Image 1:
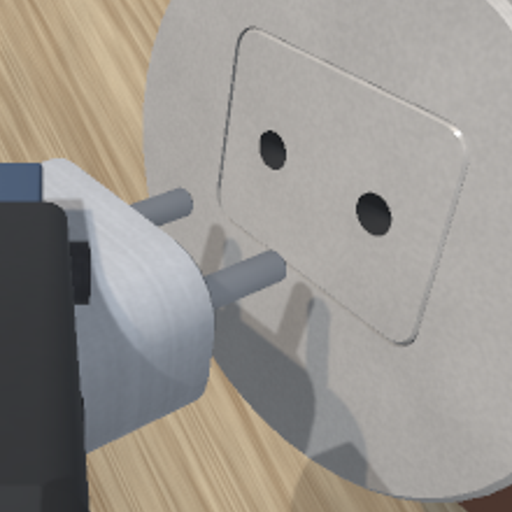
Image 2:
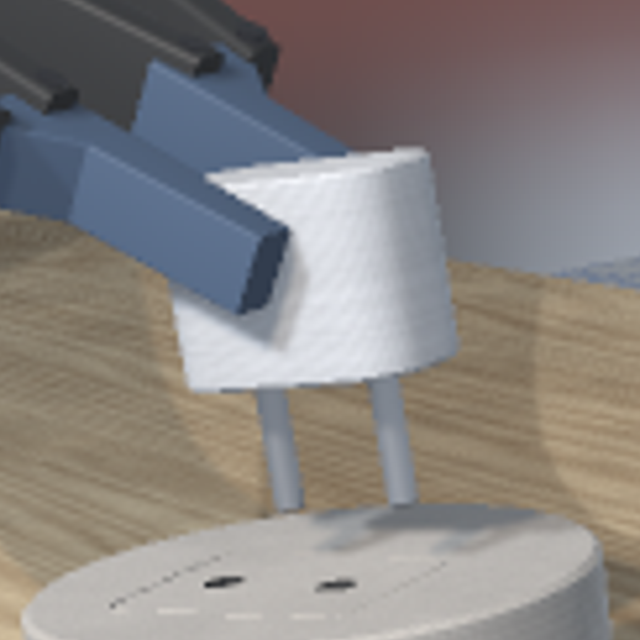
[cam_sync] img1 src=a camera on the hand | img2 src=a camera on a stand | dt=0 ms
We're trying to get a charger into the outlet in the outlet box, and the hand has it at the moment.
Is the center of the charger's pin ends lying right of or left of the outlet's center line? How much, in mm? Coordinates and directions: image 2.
right, 11 mm
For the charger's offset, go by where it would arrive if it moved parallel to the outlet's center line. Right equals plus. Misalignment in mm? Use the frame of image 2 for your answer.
11 mm
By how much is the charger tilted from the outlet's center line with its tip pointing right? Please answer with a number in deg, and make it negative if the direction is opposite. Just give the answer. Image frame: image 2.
2.2
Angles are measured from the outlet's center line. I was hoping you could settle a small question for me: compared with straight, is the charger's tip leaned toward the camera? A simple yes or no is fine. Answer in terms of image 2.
Yes
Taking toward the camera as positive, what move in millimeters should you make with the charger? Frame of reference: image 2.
4 mm
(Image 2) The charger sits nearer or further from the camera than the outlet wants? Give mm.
Further, 4 mm.
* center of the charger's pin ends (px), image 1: (229, 230)
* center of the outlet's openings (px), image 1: (319, 180)
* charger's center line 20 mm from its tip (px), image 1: (112, 275)
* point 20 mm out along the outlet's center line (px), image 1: (198, 218)
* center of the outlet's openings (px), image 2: (279, 583)
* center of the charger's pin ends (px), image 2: (347, 507)
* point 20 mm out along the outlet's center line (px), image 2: (259, 441)
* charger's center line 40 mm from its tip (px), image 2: (296, 215)
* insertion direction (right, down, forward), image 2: [0.11, 0.92, 0.38]
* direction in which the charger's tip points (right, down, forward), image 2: [0.15, 0.92, 0.35]
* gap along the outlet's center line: 9 mm
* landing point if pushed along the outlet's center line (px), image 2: (355, 567)
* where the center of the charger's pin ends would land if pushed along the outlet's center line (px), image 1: (276, 215)
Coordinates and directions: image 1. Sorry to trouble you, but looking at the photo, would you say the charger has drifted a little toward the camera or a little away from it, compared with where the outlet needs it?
away
